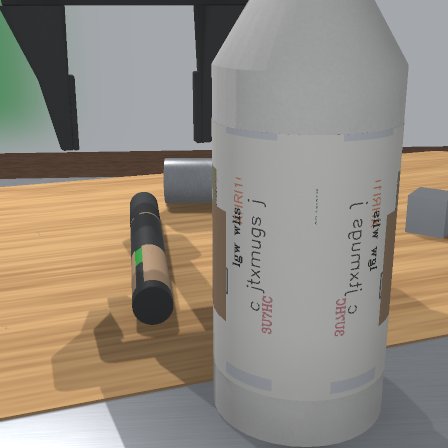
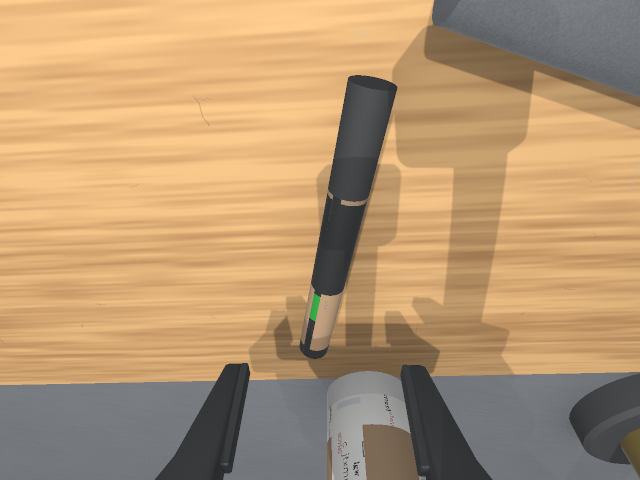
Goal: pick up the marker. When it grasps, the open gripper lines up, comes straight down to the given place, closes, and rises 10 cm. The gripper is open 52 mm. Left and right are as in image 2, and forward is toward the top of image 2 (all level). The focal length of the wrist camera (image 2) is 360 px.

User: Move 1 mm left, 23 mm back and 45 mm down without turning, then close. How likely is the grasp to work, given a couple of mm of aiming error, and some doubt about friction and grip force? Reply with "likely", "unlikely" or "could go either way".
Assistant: unlikely
